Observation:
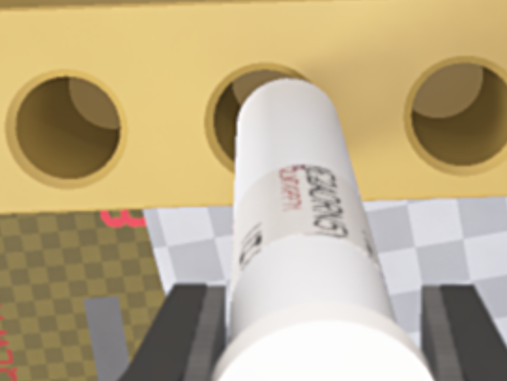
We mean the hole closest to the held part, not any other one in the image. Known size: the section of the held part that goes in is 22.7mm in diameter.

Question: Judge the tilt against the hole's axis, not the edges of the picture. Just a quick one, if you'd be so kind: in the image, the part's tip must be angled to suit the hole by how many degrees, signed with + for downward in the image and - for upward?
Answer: +4°
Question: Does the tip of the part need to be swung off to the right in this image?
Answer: Yes.
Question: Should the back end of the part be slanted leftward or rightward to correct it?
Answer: It should be slanted leftward.
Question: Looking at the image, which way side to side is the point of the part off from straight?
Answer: Left
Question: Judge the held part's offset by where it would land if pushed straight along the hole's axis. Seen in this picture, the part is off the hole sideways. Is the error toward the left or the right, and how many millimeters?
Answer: Toward the right, 5.2 mm
